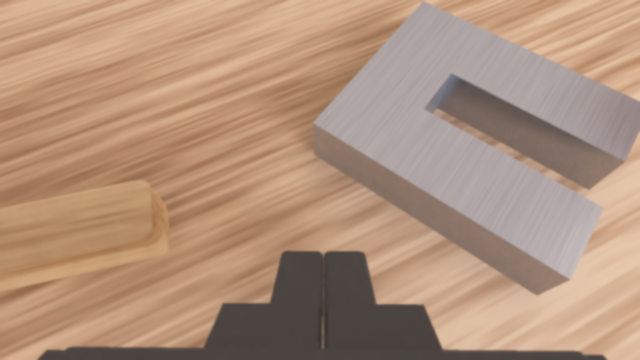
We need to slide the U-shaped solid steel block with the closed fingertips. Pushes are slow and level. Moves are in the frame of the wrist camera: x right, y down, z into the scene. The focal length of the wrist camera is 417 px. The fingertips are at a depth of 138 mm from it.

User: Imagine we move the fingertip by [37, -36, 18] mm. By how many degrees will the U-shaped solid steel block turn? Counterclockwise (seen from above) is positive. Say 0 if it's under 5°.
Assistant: 0
